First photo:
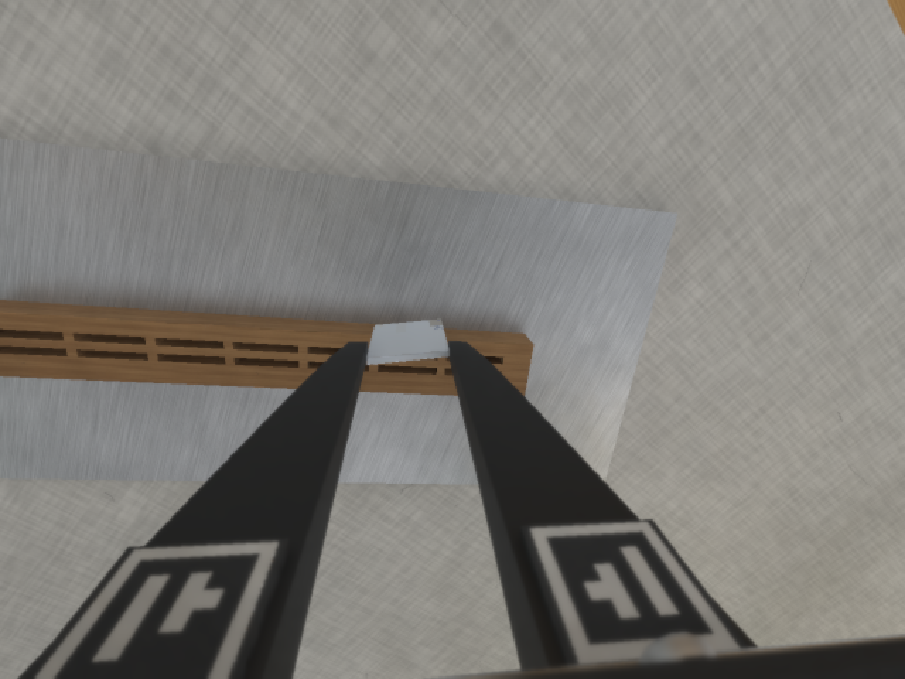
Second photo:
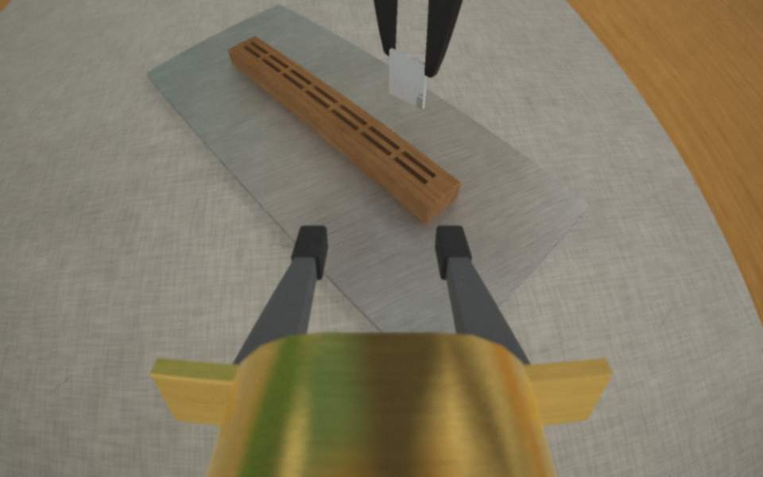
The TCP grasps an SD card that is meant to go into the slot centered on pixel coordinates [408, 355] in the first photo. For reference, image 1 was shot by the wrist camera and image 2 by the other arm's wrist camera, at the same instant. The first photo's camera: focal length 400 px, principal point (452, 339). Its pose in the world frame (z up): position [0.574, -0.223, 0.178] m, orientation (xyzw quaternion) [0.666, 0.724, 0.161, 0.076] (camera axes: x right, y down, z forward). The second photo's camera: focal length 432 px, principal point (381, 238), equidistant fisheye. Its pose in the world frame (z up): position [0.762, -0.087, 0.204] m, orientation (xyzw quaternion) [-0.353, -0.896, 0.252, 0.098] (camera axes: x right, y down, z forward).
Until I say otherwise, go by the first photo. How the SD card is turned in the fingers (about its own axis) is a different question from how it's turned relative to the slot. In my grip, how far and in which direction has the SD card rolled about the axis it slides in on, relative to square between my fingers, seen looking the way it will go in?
6° counterclockwise
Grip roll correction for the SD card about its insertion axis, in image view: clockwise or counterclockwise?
clockwise
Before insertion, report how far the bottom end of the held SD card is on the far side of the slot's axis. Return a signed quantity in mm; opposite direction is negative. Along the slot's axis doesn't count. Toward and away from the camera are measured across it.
-19.1
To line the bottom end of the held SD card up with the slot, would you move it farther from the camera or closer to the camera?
Farther
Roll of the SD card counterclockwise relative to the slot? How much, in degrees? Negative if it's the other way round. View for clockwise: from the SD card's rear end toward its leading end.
10
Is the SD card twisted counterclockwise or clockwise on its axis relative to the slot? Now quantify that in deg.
10° counterclockwise
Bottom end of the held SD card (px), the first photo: (408, 324)
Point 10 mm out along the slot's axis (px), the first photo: (408, 364)
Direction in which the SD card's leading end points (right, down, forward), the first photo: [-0.10, -0.33, 0.94]
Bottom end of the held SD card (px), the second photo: (406, 100)
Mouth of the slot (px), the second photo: (383, 137)
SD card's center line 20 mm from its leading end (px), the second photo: (407, 73)
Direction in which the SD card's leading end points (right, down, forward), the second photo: [0.00, 0.52, 0.85]
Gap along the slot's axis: 17.4 mm
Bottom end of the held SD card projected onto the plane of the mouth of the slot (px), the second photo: (405, 121)
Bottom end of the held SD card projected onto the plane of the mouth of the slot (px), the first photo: (408, 311)
